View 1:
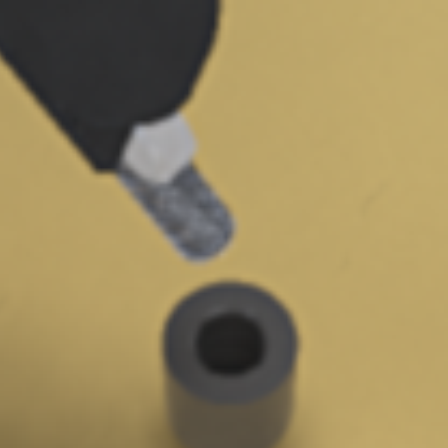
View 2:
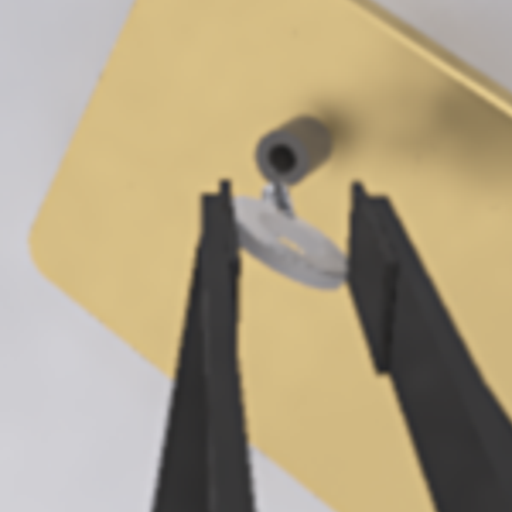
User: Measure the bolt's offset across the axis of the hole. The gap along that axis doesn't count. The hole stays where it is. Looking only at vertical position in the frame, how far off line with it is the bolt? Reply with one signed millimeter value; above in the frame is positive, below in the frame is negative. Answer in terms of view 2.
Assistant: -2.7 mm
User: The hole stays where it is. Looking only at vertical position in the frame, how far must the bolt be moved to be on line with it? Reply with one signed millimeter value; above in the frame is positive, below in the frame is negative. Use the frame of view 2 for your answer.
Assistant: +2.7 mm
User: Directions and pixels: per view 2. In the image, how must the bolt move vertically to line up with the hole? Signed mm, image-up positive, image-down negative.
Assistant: +2.7 mm
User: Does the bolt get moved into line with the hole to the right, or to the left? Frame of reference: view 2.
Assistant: left
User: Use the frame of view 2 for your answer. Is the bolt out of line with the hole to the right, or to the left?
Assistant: right
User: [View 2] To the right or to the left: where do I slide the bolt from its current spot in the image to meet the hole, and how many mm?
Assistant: To the left, 2.3 mm
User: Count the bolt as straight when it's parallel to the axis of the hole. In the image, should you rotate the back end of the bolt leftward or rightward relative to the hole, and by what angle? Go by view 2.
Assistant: Leftward, 30°
